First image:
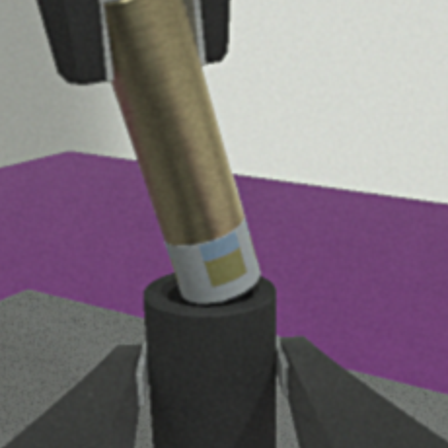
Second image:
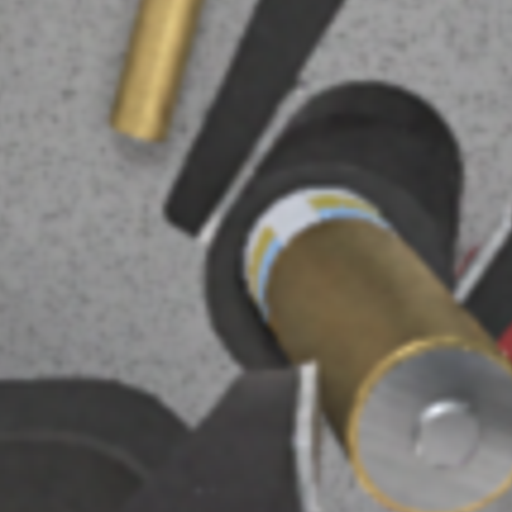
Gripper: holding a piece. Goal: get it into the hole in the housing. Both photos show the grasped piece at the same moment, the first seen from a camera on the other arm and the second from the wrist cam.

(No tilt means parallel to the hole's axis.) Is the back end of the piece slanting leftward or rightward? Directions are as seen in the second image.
It slants rightward.

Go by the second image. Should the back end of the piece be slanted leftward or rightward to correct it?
It should be slanted leftward.

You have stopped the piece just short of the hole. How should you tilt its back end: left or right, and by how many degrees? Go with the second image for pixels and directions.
Left, 15°

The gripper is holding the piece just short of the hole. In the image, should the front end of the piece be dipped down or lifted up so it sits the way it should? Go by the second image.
down

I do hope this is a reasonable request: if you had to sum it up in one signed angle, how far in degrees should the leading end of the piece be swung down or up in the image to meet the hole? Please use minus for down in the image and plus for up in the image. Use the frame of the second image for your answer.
-3°

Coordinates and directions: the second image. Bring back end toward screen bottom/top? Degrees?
Toward screen top, 3°

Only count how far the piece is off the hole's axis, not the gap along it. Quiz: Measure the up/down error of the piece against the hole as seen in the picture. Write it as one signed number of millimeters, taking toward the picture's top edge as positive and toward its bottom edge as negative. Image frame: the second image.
+3 mm

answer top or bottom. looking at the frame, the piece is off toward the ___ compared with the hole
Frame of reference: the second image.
top
